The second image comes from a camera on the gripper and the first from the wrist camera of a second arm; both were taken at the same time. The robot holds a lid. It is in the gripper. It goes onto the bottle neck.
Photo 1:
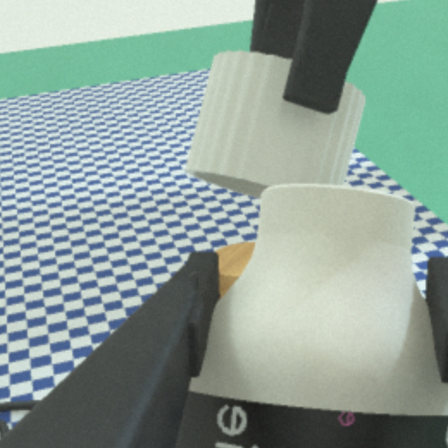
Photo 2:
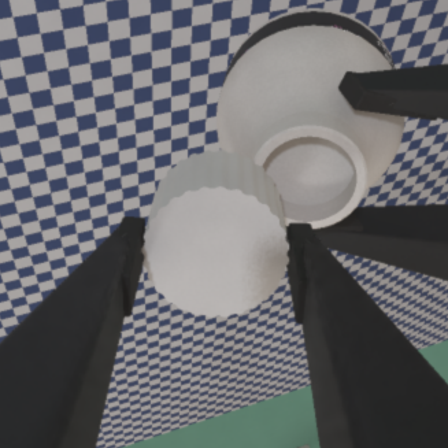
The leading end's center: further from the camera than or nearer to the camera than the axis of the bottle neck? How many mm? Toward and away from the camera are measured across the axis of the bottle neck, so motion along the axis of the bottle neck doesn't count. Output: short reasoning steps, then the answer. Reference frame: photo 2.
Photo 2: leading end at (217, 211), bottle neck at (307, 180)
Photo 1: leading end at (261, 191), bottle neck at (338, 198)
Let g be the gap along the axis, d the offset away from photo 2's camera, and s the offset to the right in photo 2
s ≈ -25.2 mm
In photo 2 it looks 9.0 mm out along the axis: 0.47 g + 0.87 d + 0.12 s = 9.0
In photo 1 it looks -0.1 mm out along the axis: 0.99 g + 0.05 d + 0.16 s = -0.1
Solving: g = 3.4 mm, d = 12.0 mm
So: Further, 12.0 mm
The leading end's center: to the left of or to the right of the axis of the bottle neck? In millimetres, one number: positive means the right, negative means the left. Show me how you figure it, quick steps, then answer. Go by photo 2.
Leading end at (217, 211), bottle neck at (307, 180)
Gap along the axis ≈ 3.3 mm
Pushed straight on, it lands at (218, 206)
Its miss has a component of 85.6 px to the left
Scale that way ≈ 3.4 px/mm
Offset = 85.6 / 3.4 = 25.2 mm
So: -25.2
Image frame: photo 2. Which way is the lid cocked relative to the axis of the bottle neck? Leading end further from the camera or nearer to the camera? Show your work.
If it were straight, the lid would be seen about 32° from end-on
It's seen about 24° from end-on
Its tail end leans 32 - 24 = 8° nearer to the camera, so its leading end points further from the camera
So: Further
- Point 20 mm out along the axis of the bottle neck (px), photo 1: (346, 109)
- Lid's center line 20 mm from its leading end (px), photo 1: (281, 112)
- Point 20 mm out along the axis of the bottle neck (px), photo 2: (307, 217)
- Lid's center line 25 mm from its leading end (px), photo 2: (215, 249)
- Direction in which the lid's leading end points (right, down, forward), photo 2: [0.03, -0.48, 0.88]
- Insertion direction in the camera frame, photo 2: [0.13, -0.58, 0.80]
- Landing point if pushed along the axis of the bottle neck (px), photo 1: (260, 205)
